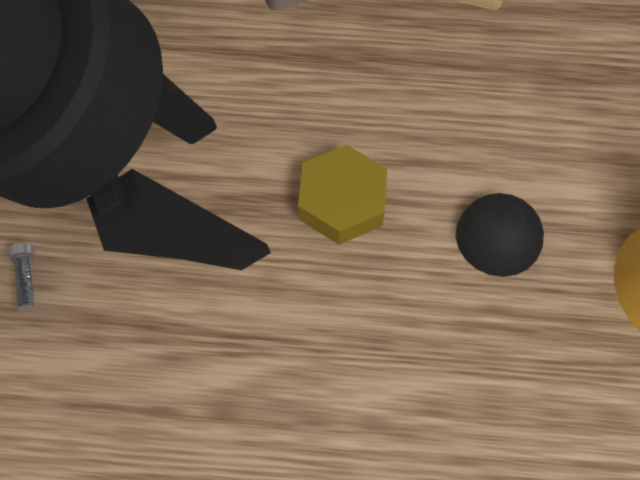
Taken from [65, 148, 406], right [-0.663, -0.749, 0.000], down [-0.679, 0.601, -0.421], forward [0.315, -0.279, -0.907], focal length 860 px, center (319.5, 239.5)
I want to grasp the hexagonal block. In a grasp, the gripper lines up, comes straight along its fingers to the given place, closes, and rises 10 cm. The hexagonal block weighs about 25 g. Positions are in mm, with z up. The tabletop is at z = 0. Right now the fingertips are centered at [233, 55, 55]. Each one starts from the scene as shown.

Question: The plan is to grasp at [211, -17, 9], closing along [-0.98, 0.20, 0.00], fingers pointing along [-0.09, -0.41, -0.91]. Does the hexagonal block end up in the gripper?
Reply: Yes.

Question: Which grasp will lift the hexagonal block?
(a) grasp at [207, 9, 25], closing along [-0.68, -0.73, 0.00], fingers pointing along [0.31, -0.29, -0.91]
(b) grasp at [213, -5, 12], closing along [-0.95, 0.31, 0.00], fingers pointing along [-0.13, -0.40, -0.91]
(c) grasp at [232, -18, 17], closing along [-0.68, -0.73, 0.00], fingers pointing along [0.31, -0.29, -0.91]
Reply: (b)

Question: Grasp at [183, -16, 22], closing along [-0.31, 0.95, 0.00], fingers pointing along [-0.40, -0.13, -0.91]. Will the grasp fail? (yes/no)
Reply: yes

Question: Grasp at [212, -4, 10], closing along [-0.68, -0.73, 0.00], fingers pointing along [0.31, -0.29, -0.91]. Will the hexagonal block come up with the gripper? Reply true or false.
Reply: true

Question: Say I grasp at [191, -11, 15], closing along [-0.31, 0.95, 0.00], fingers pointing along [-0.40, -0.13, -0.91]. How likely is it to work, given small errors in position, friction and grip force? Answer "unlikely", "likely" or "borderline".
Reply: unlikely
